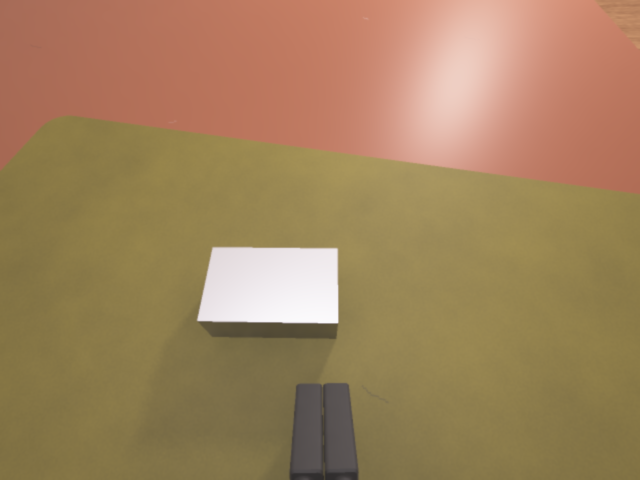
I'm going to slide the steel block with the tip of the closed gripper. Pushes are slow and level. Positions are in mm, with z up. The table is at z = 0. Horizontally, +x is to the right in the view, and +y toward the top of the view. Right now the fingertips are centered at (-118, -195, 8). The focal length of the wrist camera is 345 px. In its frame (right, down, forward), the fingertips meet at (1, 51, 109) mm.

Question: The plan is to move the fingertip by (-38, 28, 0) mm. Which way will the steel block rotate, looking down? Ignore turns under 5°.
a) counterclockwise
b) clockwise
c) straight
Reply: b
